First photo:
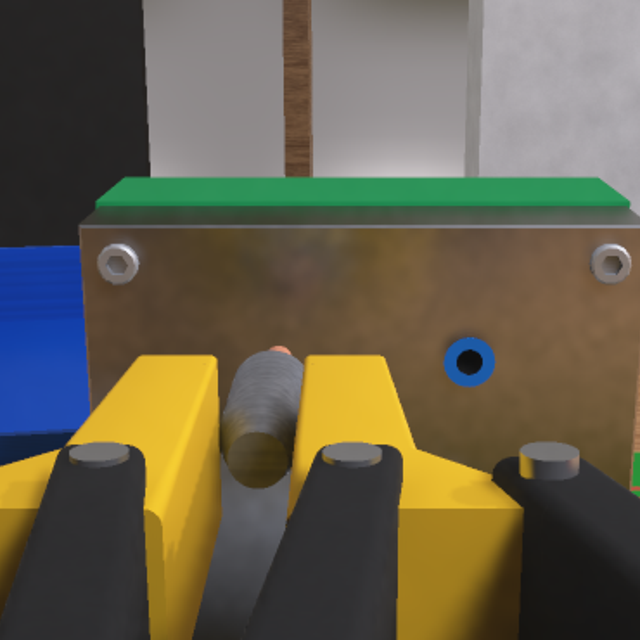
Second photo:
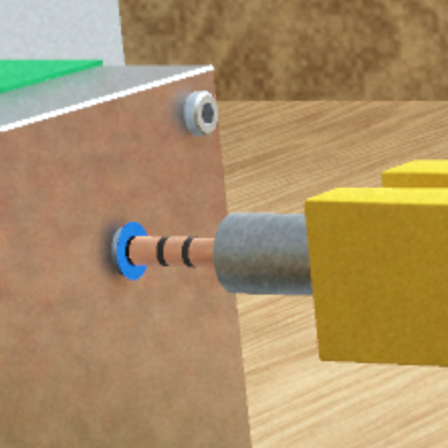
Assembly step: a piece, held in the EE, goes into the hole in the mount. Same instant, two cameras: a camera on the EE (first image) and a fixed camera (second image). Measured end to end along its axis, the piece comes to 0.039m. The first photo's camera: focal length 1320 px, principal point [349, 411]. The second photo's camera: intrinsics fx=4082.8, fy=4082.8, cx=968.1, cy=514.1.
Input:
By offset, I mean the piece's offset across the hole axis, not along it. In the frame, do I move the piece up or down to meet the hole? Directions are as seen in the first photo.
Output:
down
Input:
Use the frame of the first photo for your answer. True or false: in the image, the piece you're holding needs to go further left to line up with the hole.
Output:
False
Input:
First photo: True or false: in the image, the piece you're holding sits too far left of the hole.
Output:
True
